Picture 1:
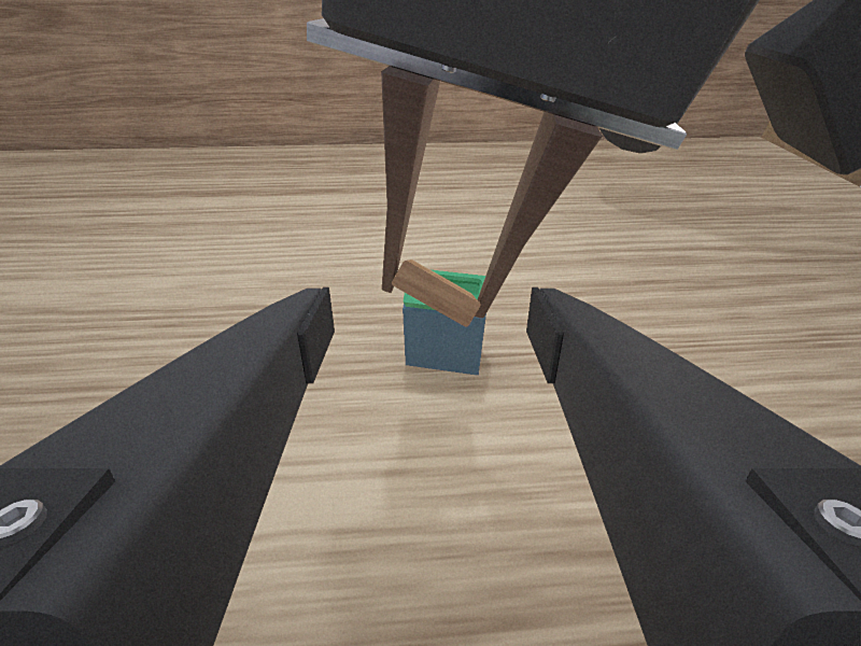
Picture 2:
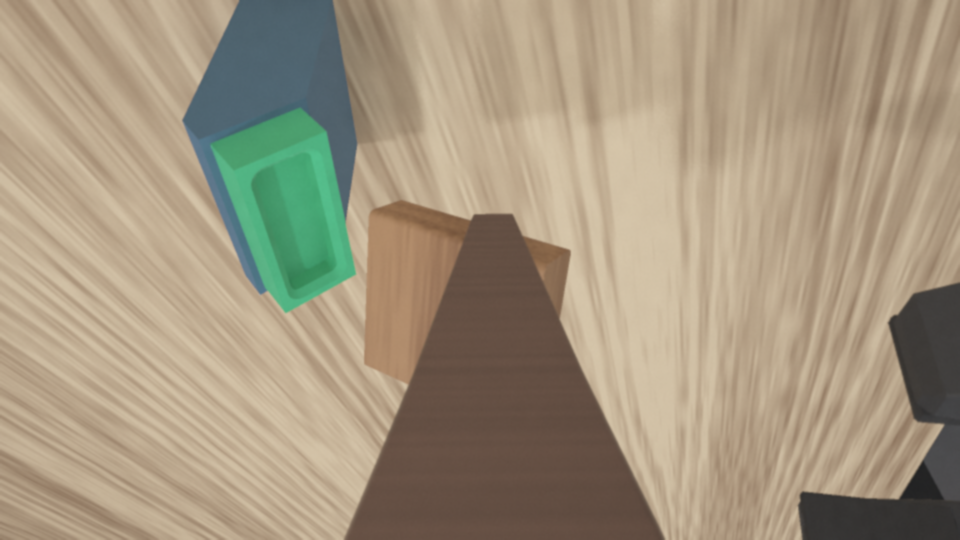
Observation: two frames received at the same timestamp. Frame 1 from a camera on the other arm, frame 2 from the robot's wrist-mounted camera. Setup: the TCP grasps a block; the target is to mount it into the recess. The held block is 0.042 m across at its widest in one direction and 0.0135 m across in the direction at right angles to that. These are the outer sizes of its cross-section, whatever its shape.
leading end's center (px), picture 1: [436, 286]
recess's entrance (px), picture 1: [445, 289]
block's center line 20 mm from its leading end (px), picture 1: [436, 289]
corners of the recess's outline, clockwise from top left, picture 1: [414, 274], [480, 281], [477, 304], [410, 296]
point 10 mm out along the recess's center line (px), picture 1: [444, 284]
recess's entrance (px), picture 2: [304, 230]
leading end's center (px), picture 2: [383, 284]
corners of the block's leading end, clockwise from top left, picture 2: [368, 210], [404, 198], [396, 346], [363, 367]
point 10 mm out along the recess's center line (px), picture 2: [323, 251]
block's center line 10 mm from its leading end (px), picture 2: [416, 296]
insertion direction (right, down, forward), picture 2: [-0.64, -0.57, 0.52]
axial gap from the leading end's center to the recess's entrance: 0.0271 m
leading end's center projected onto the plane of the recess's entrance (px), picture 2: [328, 225]
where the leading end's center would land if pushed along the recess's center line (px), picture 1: [439, 298]
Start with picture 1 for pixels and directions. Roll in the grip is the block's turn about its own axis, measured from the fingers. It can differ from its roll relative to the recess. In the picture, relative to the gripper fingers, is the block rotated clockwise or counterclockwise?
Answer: It's rotated clockwise.
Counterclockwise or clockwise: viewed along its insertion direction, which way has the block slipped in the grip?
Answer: It has slipped clockwise in the grip.
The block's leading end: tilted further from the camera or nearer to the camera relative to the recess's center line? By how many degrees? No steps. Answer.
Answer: 21° further
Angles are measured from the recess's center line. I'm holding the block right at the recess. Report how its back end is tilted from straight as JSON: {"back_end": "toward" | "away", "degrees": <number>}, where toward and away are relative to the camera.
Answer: {"back_end": "toward", "degrees": 21}
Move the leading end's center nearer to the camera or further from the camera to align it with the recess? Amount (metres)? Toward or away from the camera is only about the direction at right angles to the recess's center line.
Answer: 0.0052 m further
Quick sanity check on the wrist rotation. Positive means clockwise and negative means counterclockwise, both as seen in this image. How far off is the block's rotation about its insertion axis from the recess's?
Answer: 22°
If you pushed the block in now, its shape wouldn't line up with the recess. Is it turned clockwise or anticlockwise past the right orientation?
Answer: It's turned clockwise past it.
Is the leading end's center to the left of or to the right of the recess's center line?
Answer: left
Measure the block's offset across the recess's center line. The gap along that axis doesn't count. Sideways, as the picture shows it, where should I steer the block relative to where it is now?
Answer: Further right
